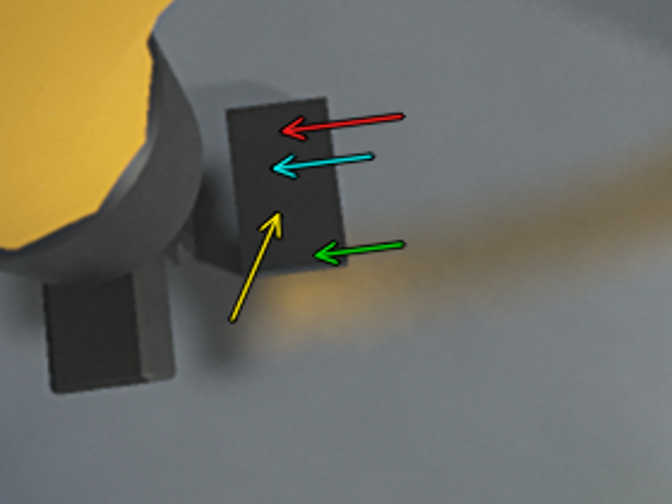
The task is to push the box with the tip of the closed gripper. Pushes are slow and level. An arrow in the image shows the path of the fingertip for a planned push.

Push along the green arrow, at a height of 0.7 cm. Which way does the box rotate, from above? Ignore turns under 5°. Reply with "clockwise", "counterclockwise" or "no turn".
clockwise

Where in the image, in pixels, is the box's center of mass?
(287, 189)

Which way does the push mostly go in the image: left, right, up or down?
left

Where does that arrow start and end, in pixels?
From (401, 244) to (316, 255)
